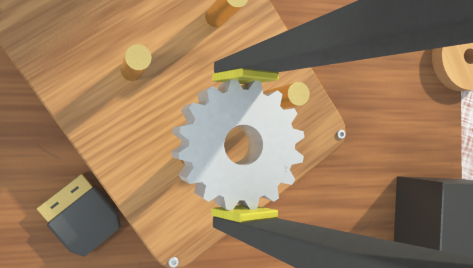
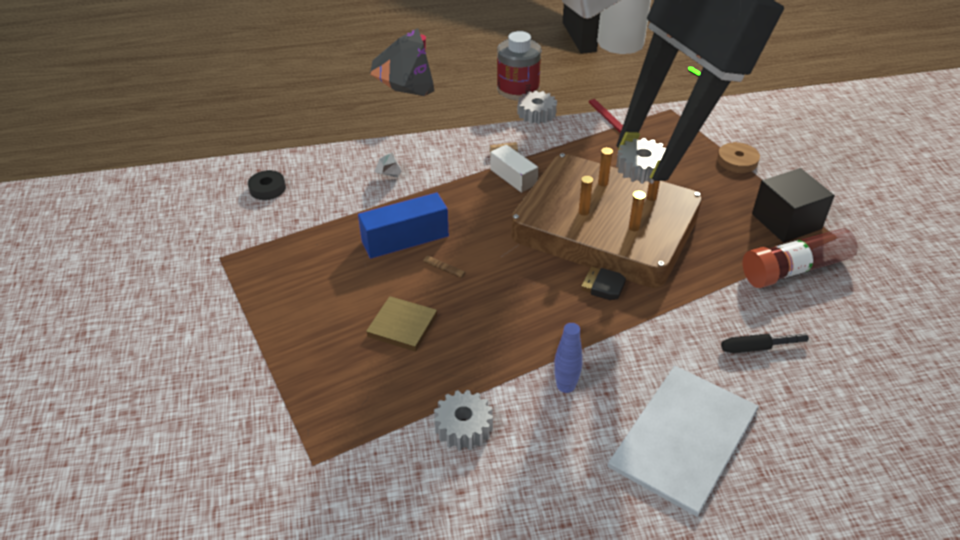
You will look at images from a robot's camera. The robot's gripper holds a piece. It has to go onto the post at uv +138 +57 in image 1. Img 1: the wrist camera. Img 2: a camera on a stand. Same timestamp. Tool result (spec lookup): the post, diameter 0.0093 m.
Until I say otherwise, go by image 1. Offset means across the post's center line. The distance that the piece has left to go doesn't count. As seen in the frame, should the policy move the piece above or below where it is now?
Above
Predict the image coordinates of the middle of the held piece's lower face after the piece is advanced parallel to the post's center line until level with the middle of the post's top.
[215, 143]
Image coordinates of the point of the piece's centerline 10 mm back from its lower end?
[239, 144]
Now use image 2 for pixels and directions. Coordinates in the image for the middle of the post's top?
[587, 179]
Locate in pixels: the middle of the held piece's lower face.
[641, 168]
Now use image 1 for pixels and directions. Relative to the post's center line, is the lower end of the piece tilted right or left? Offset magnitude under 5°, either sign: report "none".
none
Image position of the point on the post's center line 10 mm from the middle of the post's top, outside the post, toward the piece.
[140, 52]
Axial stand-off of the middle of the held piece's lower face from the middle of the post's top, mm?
21 mm
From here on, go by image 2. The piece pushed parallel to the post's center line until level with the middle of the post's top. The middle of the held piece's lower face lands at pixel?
[638, 189]
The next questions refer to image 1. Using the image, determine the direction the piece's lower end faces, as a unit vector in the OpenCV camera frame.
[-0.28, 0.01, 0.96]
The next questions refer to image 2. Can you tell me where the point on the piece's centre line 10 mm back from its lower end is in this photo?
[643, 157]
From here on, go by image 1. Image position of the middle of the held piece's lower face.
[231, 144]
